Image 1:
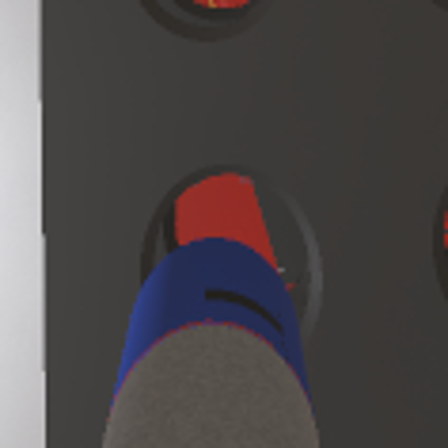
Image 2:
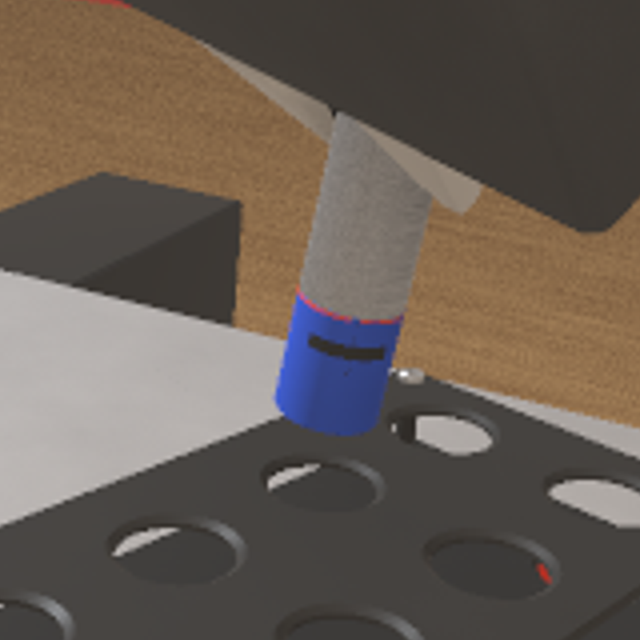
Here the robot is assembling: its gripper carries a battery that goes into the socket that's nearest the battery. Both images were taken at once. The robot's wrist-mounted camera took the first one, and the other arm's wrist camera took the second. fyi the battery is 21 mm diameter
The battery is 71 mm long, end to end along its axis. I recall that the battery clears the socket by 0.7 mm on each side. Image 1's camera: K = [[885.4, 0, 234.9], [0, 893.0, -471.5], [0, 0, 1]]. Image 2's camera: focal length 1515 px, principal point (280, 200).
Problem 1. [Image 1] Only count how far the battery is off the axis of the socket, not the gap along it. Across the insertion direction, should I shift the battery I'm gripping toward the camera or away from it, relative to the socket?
I should shift it toward the camera.
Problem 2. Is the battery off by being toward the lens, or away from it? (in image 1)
Away from the lens, 1.0 mm.
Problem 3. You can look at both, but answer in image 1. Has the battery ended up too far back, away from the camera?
Yes
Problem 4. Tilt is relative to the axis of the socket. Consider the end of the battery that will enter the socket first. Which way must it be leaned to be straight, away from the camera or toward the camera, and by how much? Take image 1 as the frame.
Toward the camera, 5°
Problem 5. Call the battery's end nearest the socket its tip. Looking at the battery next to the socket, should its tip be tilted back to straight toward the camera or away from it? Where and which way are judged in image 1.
Its tip should be tilted back toward the camera.
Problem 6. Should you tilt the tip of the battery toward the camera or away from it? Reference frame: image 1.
toward
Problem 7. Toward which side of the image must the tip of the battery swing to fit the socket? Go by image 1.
Right
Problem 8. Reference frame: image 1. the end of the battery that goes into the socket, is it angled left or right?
left
